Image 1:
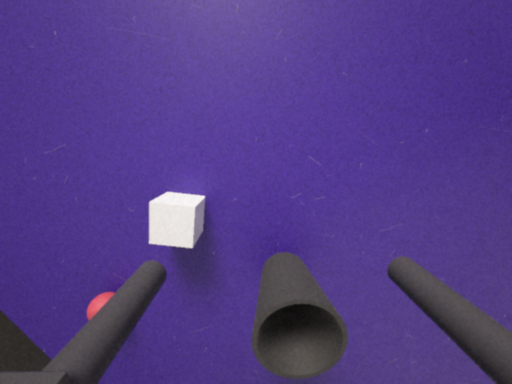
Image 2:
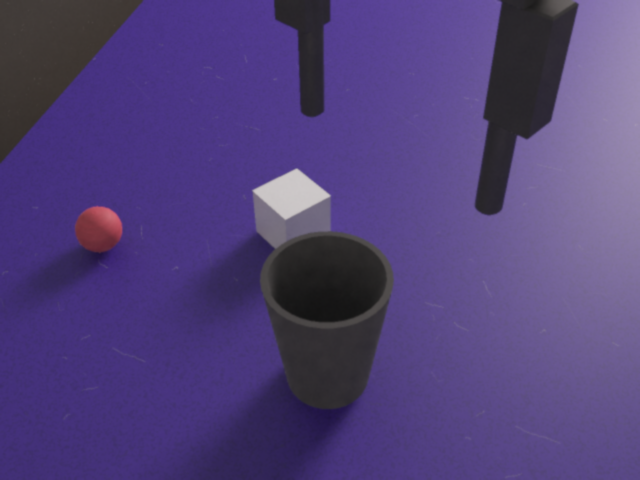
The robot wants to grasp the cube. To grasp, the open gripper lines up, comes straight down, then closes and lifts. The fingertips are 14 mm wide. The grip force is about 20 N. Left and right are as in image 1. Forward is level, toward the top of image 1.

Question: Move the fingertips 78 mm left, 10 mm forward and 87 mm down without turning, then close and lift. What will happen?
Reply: It's held firmly, and lifts cleanly.

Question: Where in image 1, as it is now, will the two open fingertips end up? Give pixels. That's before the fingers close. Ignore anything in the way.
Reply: (118, 205) and (241, 203)

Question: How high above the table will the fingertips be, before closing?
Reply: 21 mm
